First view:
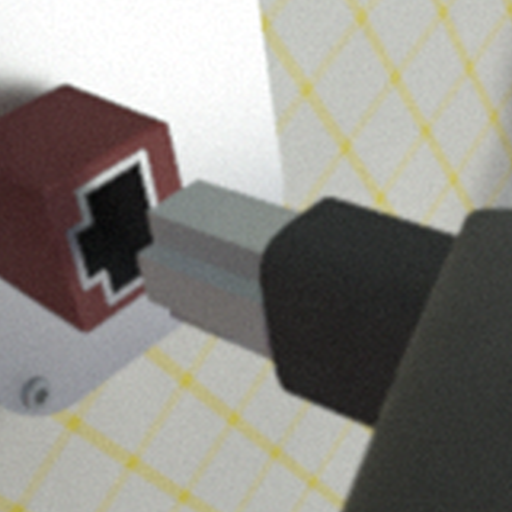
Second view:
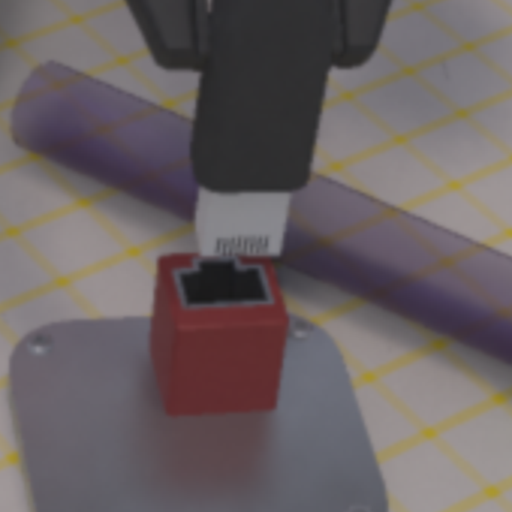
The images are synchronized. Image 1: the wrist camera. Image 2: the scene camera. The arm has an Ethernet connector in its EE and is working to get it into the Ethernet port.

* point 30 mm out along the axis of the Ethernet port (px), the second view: (242, 128)
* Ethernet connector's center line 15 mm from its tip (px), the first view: (305, 294)
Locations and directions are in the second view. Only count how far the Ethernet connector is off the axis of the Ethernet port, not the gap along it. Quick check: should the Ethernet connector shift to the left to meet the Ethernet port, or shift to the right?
It should shift to the left.
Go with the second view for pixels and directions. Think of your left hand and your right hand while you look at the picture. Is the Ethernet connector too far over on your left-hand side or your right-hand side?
It's too far over on the right-hand side.
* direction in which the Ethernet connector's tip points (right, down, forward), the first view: [-0.88, -0.26, 0.41]
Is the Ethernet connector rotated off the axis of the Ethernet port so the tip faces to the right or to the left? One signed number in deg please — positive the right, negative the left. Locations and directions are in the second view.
-1
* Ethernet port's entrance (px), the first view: (125, 228)
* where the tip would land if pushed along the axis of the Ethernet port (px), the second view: (231, 286)
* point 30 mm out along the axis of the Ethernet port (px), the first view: (346, 339)
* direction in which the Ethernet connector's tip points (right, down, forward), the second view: [-0.06, 0.75, 0.66]
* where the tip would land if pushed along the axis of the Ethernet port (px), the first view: (123, 218)
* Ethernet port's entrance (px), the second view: (222, 286)
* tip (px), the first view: (181, 247)
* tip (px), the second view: (237, 239)
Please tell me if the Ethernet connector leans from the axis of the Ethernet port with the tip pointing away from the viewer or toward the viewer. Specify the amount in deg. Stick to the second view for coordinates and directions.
away, 5°
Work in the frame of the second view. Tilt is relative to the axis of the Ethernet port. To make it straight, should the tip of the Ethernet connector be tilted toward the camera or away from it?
The tip should be tilted 5° toward the camera.
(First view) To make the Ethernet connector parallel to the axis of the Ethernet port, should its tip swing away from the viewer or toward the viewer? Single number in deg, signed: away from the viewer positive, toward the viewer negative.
4
